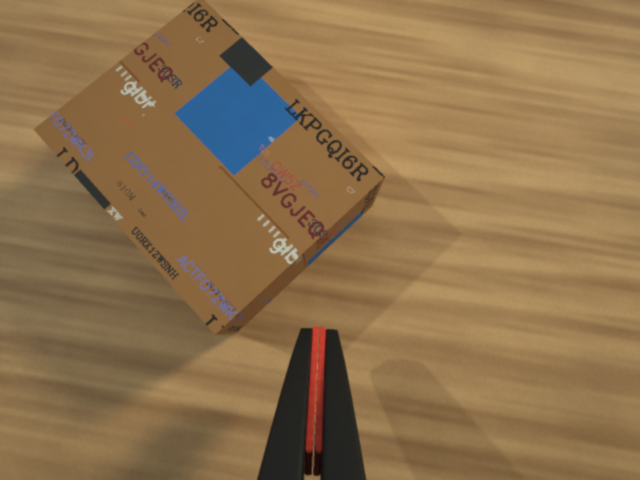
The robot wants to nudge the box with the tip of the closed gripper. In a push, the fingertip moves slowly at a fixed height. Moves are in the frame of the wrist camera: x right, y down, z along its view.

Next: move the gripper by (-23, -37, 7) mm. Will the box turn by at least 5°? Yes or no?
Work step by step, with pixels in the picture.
The push goes from (318, 338) to (232, 193).
In the picture, it goes mostly up.
The center of mass is at (219, 171). Projected to the push's height, it's at (212, 160).
The push's line passes through the center of mass.
Pushing up, through the center of mass, slides it with almost no turn.
Answer: No
